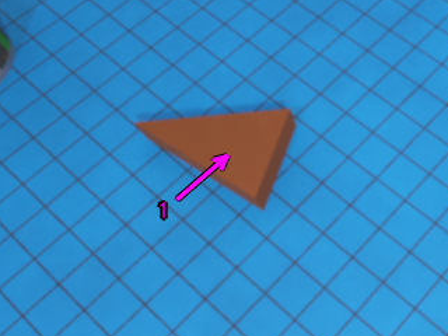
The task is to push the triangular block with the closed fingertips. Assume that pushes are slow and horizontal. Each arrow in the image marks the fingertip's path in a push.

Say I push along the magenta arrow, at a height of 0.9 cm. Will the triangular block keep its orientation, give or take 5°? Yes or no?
Yes
